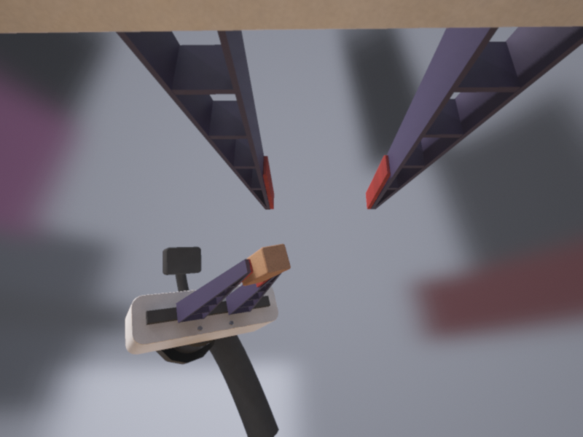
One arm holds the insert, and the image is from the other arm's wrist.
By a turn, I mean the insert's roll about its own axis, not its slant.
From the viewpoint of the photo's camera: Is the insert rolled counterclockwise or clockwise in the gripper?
counterclockwise
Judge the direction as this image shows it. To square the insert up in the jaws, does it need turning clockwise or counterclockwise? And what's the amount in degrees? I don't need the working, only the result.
clockwise, 6.5 degrees
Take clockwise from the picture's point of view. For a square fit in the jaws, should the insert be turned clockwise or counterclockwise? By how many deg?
clockwise, 6.5 degrees
